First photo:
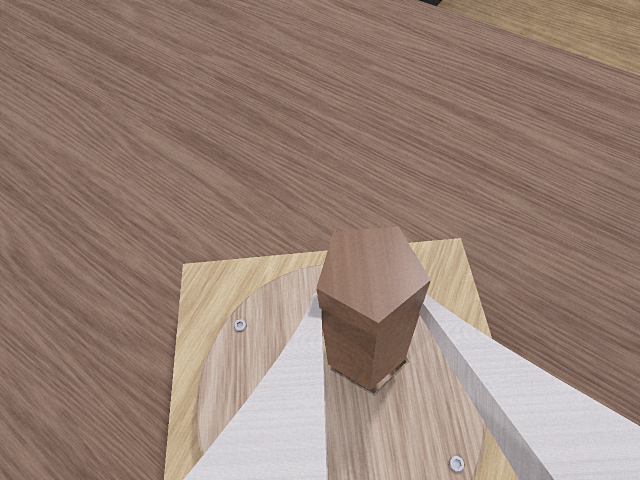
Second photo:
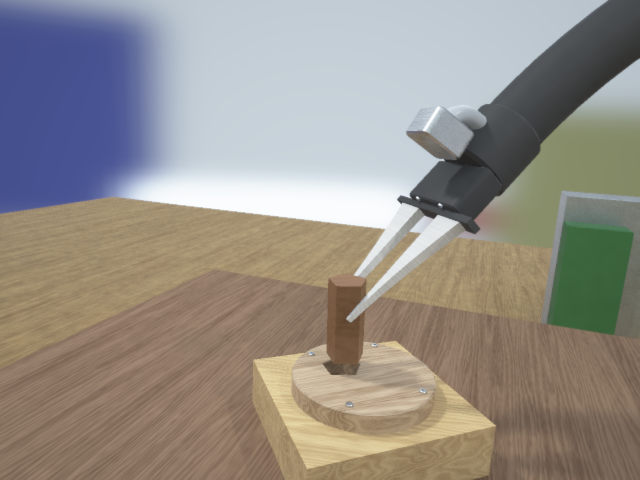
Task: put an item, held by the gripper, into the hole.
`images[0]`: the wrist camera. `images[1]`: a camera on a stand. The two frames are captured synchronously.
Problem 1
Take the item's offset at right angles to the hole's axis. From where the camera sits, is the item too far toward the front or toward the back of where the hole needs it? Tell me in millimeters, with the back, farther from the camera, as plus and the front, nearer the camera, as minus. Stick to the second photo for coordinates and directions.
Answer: -1.2 mm
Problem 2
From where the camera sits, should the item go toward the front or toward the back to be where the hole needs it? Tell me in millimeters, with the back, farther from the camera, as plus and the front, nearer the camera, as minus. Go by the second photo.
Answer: +1.2 mm
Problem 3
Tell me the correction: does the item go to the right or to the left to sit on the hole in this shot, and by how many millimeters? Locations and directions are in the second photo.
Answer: To the left, 2.1 millimeters
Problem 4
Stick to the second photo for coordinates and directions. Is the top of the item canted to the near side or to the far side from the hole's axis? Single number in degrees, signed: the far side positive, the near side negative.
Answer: -3
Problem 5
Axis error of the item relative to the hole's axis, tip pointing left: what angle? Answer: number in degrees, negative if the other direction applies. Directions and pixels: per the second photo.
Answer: -1
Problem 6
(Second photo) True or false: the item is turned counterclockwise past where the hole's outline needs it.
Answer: False
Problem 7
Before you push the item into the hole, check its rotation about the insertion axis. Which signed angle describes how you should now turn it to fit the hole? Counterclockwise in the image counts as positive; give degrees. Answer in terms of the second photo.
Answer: +2°
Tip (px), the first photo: (365, 349)
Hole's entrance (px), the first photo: (367, 353)
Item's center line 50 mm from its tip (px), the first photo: (369, 293)
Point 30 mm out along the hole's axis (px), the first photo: (373, 328)
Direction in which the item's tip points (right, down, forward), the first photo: [0.07, 0.56, 0.83]
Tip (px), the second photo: (345, 355)
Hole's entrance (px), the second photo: (341, 366)
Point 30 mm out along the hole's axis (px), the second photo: (343, 332)
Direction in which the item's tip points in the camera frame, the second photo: [-0.02, 0.97, 0.26]
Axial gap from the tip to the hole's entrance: 10.2 mm
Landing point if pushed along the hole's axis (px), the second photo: (344, 367)
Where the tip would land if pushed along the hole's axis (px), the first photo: (363, 356)
